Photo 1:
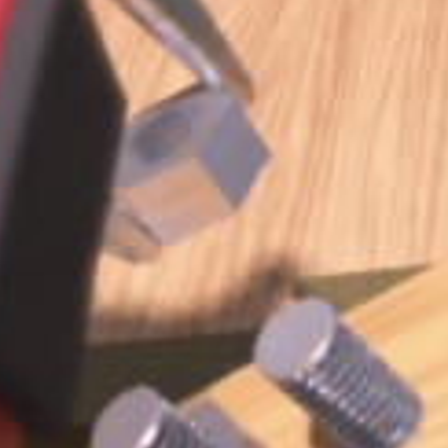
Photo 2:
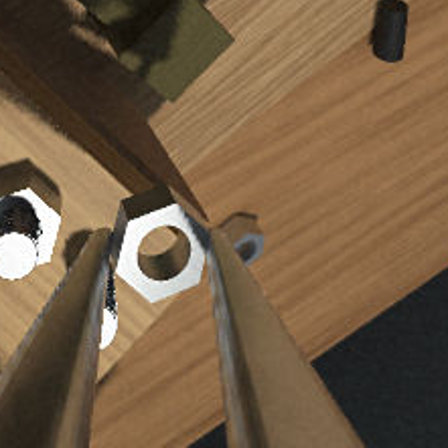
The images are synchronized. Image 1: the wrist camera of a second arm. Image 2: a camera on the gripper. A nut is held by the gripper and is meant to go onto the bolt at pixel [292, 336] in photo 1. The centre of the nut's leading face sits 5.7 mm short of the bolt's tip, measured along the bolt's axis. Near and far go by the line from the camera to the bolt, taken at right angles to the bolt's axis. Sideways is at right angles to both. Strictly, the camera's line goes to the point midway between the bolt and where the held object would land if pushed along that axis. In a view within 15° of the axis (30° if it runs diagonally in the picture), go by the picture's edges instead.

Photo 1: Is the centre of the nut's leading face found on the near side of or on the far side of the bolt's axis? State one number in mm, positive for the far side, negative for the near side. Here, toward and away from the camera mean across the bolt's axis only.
29.3

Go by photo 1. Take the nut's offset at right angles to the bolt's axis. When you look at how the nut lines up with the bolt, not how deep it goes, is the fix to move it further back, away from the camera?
No

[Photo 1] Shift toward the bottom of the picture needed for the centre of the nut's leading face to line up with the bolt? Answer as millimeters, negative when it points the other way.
5.4

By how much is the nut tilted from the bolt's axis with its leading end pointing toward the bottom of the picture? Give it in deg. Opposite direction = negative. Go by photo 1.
7

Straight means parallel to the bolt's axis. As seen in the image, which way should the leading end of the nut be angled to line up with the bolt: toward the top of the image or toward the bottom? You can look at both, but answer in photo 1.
top

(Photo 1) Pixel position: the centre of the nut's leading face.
[203, 189]

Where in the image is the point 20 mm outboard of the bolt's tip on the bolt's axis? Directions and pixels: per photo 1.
[187, 235]

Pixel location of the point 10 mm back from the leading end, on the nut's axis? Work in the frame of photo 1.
[163, 135]

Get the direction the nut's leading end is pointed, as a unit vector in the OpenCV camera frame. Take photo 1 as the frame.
[0.41, 0.76, 0.51]

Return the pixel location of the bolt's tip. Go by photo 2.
[92, 328]

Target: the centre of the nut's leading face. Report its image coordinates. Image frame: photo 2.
[154, 229]

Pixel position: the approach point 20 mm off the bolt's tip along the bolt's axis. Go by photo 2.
[93, 390]

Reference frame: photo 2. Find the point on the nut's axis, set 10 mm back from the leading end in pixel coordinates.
[163, 252]

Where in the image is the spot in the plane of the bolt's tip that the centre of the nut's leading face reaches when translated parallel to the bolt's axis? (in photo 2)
[152, 216]

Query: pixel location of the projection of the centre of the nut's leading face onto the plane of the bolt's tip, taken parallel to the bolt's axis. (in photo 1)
[228, 214]
